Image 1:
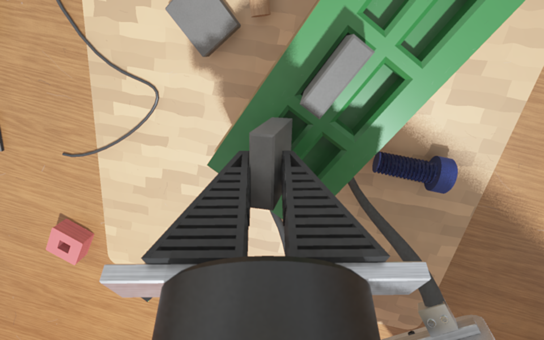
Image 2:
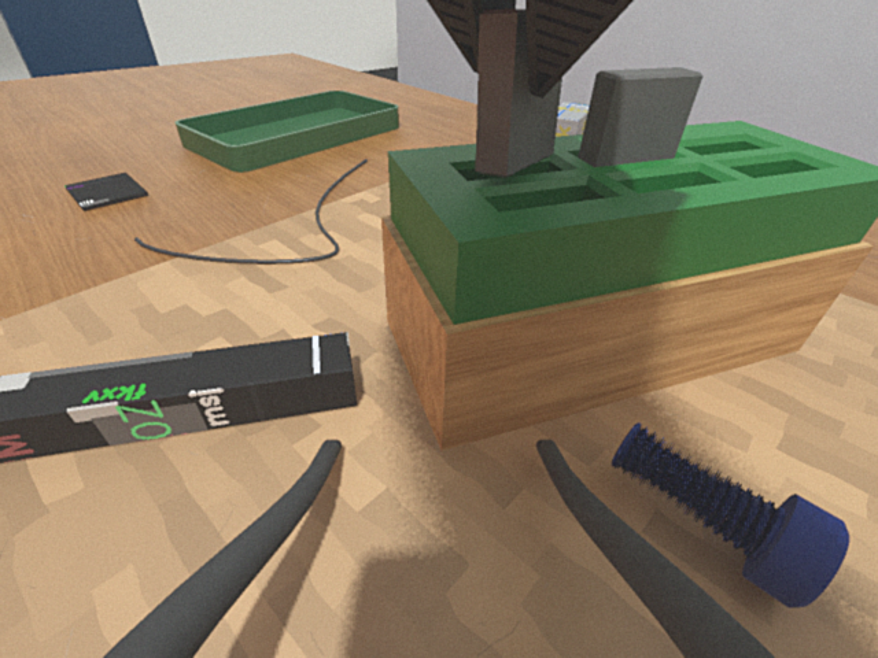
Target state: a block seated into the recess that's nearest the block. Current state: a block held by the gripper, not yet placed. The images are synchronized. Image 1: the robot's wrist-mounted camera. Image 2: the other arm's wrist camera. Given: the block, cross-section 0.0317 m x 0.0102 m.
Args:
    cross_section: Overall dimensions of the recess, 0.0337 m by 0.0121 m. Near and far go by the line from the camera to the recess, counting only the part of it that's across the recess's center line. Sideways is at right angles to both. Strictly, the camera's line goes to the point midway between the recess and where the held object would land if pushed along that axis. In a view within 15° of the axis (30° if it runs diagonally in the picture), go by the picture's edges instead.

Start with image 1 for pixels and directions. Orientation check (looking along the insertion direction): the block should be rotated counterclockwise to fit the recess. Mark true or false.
False

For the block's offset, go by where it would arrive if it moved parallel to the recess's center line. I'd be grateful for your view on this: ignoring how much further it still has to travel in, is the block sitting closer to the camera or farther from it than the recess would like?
farther

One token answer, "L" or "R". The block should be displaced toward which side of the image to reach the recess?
L

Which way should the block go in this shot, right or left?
It should go left.

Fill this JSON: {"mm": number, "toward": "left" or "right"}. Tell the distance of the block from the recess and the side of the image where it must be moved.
{"mm": 3, "toward": "left"}

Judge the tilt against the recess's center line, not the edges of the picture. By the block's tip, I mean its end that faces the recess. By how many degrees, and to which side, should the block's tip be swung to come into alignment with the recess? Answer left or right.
6.1 degrees, left
